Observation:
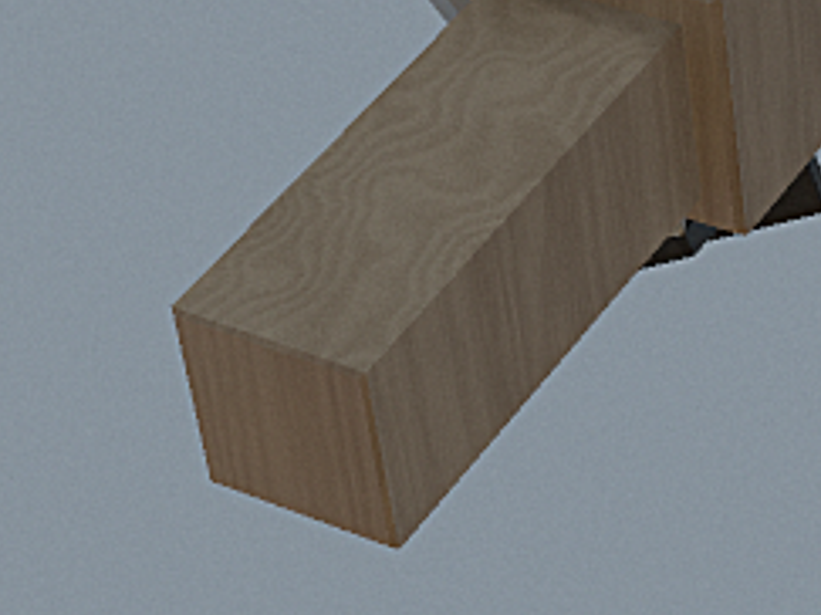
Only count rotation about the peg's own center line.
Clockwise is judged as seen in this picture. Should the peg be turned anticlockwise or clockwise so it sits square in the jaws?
anticlockwise
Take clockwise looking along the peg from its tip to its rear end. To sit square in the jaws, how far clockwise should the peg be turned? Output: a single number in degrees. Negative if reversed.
-17
